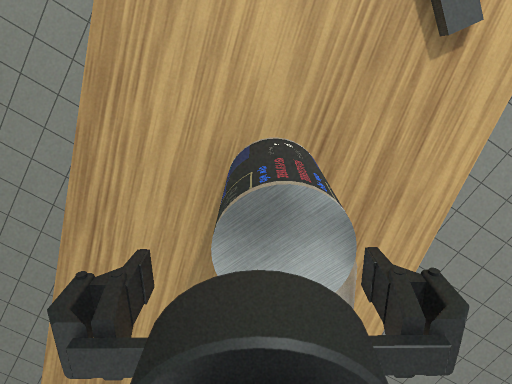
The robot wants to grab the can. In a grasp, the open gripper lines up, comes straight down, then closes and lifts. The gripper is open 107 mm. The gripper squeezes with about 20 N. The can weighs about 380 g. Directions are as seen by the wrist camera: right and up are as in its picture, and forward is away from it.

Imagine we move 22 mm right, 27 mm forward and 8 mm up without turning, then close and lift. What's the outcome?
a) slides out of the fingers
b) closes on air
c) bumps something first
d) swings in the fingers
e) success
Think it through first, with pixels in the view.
Open fingertips: [204, 244] and [386, 243]
Their height above the table: 84 mm
Way in: clear.
The fingers overlap it by 26 mm from their tips.
Width at the pads: 73 mm
Once gripped, the pads press on it head-on.
Weight: about 380 g
Center of mass: [277, 210], 9 mm horizontally from the middle of where it's gripped
The pads can hold that.
Answer: e

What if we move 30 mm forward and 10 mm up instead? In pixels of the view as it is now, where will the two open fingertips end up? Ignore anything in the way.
[167, 239] and [347, 238]

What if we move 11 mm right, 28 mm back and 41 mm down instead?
[159, 378] and [408, 376]

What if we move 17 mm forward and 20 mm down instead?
[161, 298] and [353, 296]

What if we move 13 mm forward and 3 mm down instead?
[159, 268] and [355, 266]

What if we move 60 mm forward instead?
[178, 249] and [336, 247]

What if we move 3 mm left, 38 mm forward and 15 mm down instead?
[166, 278] and [339, 276]

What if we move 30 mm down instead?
[152, 326] and [362, 325]

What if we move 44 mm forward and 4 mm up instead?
[172, 247] and [341, 246]
